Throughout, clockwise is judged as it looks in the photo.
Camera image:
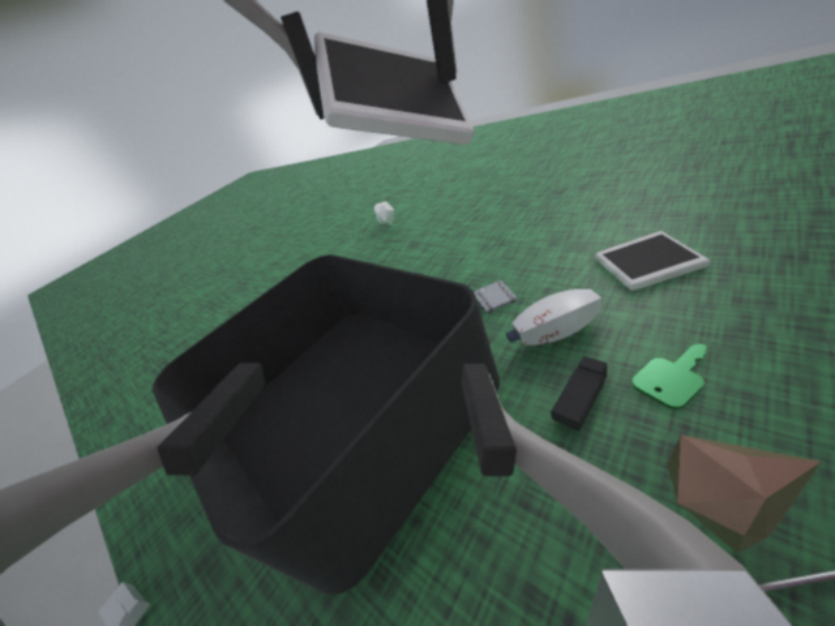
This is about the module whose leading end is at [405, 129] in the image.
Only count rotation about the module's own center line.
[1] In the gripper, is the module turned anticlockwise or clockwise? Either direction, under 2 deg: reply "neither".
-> clockwise

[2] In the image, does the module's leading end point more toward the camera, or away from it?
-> toward

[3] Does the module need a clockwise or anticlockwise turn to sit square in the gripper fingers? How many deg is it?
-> anticlockwise, 25.5 deg
